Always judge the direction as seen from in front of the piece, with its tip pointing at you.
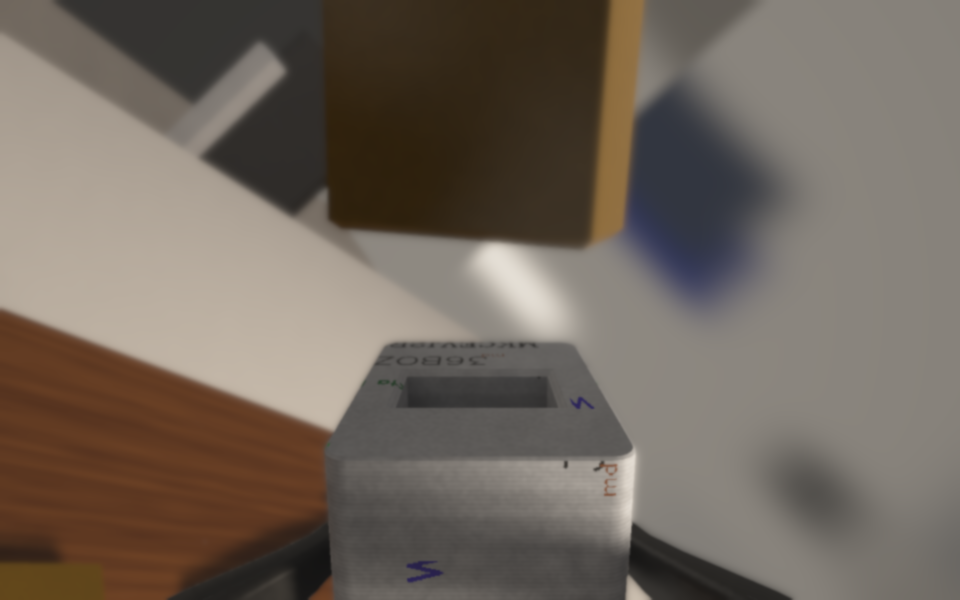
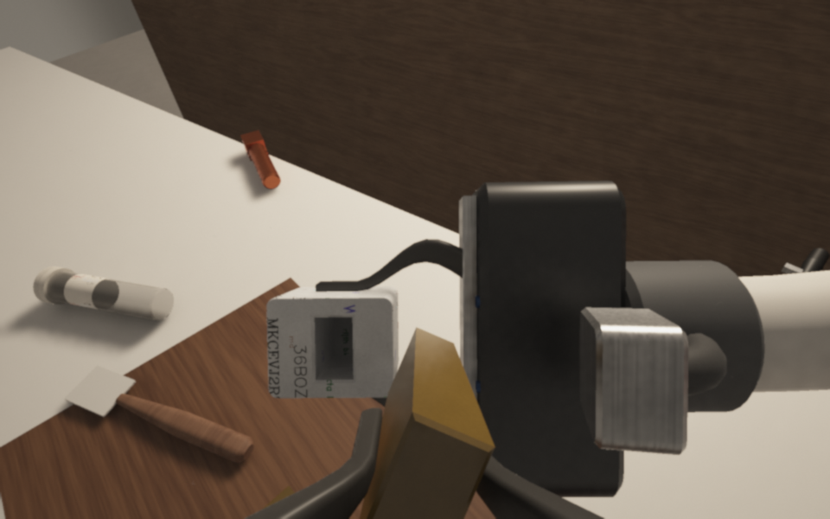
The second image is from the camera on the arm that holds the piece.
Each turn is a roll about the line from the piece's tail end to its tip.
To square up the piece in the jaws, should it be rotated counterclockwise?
no
